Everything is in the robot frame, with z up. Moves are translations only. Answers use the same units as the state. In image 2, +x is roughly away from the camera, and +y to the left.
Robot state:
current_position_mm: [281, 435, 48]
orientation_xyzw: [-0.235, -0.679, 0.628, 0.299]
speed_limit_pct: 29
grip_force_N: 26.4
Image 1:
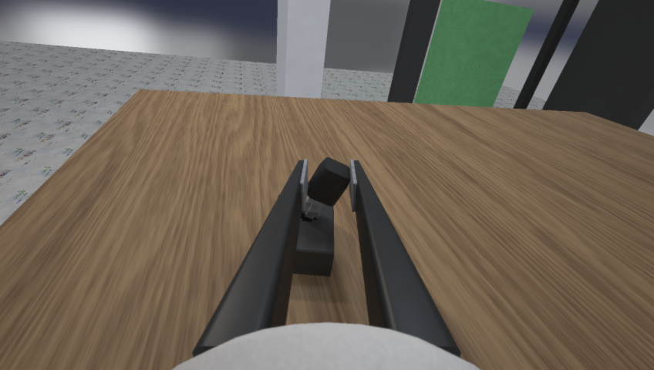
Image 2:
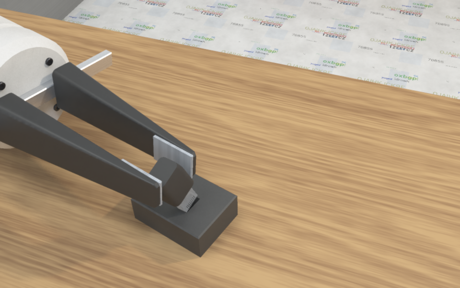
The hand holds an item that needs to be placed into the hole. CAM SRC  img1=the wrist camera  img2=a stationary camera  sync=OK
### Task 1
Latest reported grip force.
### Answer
26.4 N
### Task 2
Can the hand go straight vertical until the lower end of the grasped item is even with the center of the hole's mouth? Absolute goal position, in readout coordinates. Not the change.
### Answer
[281, 435, 46]
